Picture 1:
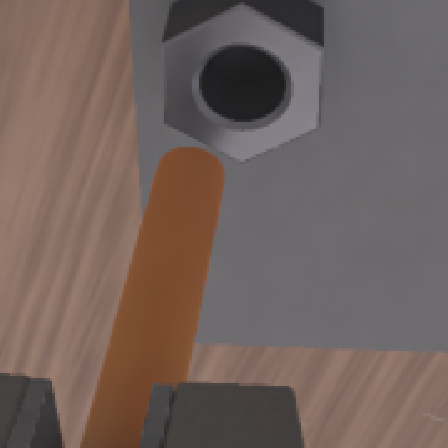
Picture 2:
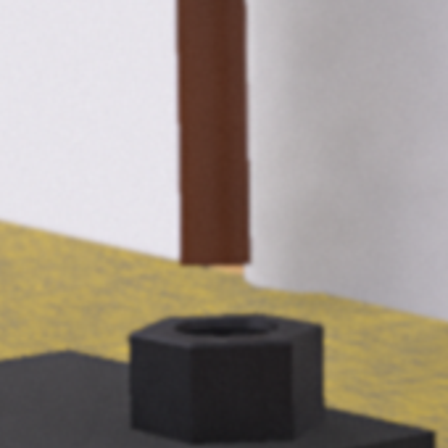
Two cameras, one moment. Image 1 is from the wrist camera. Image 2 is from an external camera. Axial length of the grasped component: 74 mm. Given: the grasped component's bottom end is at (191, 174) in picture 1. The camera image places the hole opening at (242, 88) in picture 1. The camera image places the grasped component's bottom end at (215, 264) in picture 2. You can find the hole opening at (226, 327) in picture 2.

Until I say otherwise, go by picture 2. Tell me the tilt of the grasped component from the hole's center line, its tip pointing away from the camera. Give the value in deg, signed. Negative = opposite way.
-5

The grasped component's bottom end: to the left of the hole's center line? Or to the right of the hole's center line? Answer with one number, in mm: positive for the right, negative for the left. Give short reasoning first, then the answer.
Tip at (215, 264), hole at (226, 327)
Gap along the axis ≈ 5.8 mm
Pushed straight in, it lands at (216, 312)
Its miss has a component of 9.4 px to the left
Scale that way ≈ 8.56 px/mm
Offset = 9.4 / 8.56 = 1.1 mm
Final answer: -1.1

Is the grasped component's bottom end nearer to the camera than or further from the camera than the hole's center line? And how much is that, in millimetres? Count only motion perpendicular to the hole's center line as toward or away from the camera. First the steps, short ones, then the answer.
Picture 2: tip at (215, 264), hole at (226, 327)
Picture 1: tip at (191, 174), hole at (242, 88)
Let g be the gap along the axis, d the offset away from picture 2's camera, and s the offset to the right in picture 2
s ≈ -1.1 mm
In picture 2 it looks 7.5 mm out along the axis: 0.99 g + 0.17 d = 7.5
In picture 1 it looks 11.1 mm out along the axis: 0.5 g + 0.72 d - 0.49 s = 11.1
Solving: g = 5.7 mm, d = 10.7 mm
Final answer: 10.7 mm further
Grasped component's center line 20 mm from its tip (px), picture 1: (164, 287)
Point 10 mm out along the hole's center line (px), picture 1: (237, 131)
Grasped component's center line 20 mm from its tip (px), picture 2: (212, 97)
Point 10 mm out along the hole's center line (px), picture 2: (224, 241)
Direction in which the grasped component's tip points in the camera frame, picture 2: [0.02, 1.00, 0.05]
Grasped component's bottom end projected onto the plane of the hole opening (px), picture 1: (195, 148)

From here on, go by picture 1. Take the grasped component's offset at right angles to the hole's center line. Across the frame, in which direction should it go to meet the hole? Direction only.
right

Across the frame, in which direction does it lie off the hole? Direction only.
left

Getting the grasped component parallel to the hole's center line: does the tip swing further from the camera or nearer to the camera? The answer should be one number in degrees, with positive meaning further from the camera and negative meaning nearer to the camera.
+4

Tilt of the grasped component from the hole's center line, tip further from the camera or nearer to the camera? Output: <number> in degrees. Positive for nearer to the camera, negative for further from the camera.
+4
